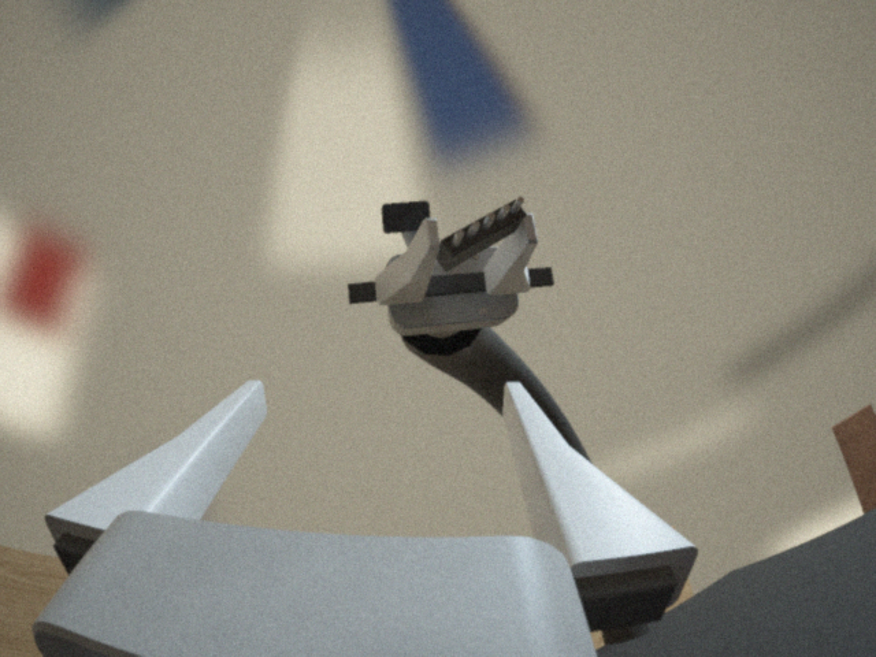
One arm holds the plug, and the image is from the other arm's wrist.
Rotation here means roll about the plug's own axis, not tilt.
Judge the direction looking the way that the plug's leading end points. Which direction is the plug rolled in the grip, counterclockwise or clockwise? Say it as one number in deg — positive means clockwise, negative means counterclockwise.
+27

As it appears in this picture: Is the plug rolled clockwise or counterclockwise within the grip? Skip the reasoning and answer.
counterclockwise
